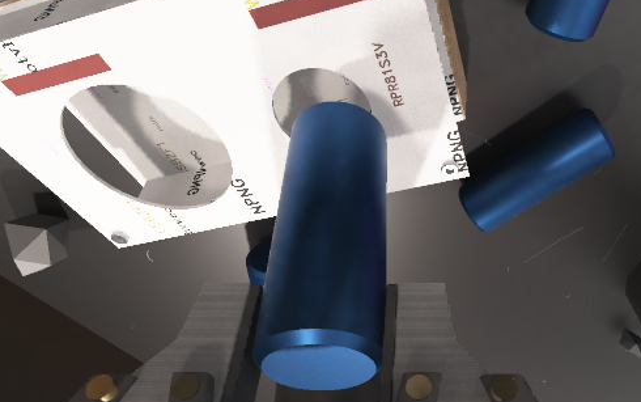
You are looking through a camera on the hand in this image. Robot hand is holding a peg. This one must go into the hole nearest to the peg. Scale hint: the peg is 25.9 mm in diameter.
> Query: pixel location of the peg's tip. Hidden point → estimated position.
x=340, y=136
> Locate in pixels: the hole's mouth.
x=322, y=113
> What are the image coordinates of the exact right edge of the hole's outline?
x=370, y=125
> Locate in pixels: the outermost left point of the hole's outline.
x=272, y=101
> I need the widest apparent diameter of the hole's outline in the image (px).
102
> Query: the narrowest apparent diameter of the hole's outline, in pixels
81
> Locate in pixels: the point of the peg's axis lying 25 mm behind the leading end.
x=334, y=202
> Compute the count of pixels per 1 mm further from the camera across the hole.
2.9
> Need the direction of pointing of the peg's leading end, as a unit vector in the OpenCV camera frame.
[-0.06, -0.81, 0.59]
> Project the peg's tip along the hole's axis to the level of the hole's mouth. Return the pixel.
x=344, y=111
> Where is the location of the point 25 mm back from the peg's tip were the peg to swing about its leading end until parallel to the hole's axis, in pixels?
x=330, y=199
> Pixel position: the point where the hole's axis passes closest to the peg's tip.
x=317, y=138
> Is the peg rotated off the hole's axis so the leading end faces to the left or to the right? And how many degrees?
3° left
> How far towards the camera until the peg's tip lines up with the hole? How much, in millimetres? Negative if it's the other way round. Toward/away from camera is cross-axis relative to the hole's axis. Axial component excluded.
-3
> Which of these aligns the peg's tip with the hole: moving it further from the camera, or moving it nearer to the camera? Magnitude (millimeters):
3 mm further
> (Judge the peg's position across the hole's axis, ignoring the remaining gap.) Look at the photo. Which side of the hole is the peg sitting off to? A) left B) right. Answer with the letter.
B
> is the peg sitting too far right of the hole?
yes
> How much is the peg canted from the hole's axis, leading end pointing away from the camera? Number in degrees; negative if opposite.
-2
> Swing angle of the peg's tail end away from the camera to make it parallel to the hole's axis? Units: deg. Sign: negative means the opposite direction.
-2
